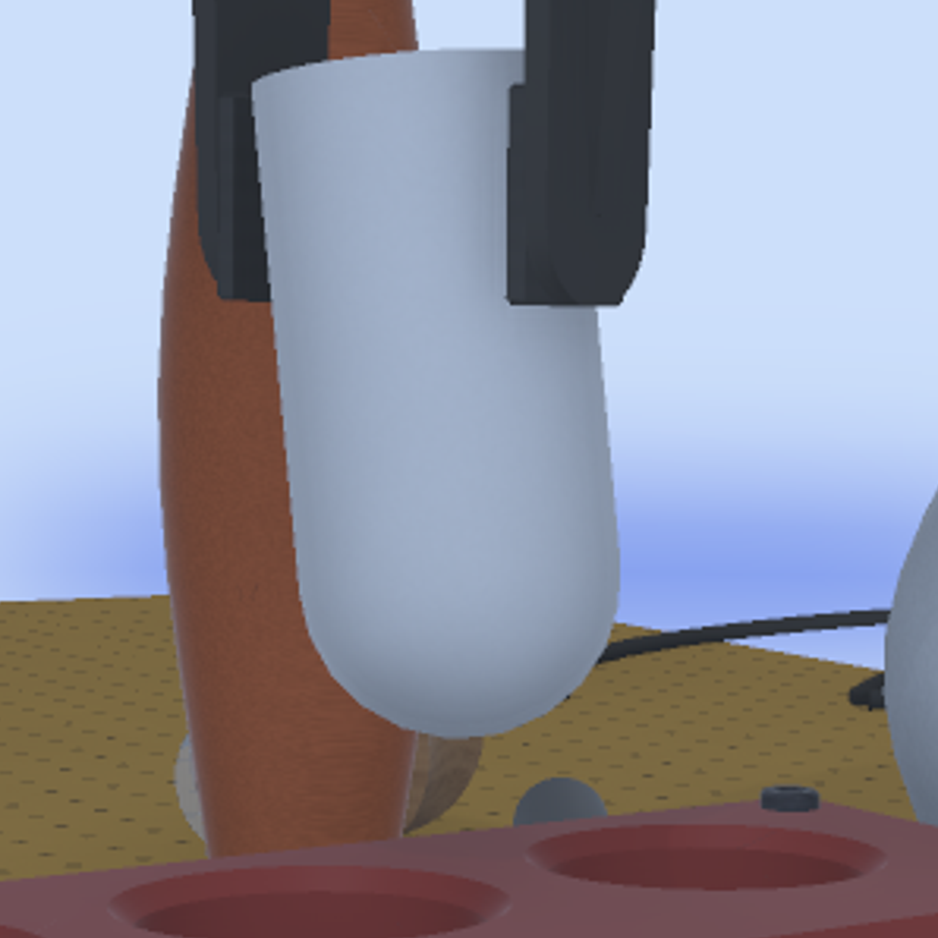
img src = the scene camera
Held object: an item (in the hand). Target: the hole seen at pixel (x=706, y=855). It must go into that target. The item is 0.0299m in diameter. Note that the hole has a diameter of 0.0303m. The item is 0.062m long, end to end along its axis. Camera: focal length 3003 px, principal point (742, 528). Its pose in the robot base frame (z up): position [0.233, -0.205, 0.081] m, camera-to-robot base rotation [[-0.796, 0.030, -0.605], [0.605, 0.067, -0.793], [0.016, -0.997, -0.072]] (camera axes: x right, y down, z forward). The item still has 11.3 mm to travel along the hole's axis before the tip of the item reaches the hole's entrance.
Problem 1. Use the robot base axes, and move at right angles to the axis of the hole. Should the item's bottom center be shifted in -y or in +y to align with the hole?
+y
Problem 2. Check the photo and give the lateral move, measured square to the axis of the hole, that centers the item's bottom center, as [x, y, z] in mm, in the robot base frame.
[-17.9, 12.2, 0.0]
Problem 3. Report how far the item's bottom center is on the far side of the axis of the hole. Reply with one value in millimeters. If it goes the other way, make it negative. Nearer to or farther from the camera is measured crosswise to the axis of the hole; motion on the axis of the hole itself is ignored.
-0.1
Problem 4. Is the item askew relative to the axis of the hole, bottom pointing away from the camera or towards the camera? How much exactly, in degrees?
3° towards
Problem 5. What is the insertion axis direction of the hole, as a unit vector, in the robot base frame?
[0.00, 0.00, -1.00]
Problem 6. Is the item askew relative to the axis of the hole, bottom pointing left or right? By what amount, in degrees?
6° right
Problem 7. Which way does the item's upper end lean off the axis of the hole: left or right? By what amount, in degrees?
6° left
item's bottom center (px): (475, 734)
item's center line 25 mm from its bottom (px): (450, 467)
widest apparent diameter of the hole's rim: 321 px
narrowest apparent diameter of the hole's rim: 58 px
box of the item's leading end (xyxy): [444, 730, 507, 738]
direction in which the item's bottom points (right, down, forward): [0.09, 1.00, 0.02]
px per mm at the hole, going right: 10.6
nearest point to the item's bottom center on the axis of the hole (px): (708, 736)
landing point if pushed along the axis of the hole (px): (474, 853)
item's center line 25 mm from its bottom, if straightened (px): (478, 466)
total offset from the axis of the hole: 21.7 mm
